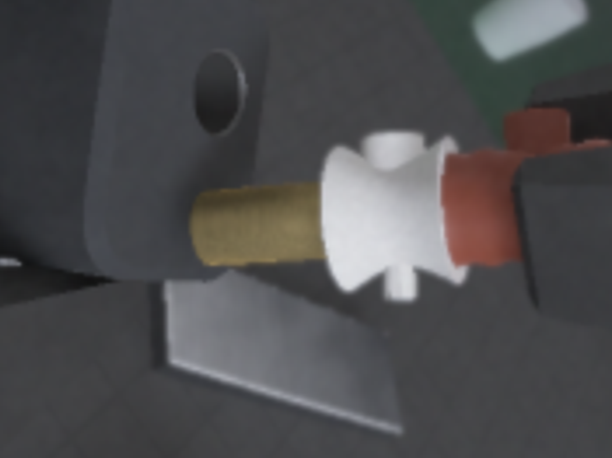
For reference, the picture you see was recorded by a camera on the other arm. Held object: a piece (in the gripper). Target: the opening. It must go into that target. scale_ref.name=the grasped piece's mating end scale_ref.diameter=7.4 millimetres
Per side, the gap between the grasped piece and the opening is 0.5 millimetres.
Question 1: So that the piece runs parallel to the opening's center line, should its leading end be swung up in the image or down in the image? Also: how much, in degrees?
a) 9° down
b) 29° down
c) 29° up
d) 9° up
d
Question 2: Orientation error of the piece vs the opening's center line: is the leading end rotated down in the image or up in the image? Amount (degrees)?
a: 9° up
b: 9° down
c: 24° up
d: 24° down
b
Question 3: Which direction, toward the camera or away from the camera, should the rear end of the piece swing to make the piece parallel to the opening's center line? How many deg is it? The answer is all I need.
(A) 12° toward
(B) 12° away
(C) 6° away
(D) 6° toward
A
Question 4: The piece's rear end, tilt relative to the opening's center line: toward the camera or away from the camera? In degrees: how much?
12° away
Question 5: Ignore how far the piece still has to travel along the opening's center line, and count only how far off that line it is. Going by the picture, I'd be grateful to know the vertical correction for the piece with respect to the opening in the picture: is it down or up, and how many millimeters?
Up, 14 mm
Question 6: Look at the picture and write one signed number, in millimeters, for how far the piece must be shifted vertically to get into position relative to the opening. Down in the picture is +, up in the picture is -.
-14 mm
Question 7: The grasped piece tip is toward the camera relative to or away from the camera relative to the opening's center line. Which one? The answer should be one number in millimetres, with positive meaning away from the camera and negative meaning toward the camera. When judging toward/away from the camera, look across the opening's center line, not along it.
-4
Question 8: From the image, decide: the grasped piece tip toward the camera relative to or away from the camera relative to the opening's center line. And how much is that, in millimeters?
4 mm toward
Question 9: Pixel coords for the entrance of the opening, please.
(220,93)
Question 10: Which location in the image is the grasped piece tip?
(206,228)
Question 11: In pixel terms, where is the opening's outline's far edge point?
(243,96)
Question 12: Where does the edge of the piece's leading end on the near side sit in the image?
(189,228)
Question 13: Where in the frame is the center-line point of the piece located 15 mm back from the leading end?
(349,217)
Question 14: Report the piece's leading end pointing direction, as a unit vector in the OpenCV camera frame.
[-0.97, 0.08, 0.22]
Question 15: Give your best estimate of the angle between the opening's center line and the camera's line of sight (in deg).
54
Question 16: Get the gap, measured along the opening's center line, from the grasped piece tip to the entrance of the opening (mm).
3
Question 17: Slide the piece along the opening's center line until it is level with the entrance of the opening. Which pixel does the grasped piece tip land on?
(185,225)
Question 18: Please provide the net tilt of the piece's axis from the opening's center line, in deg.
15
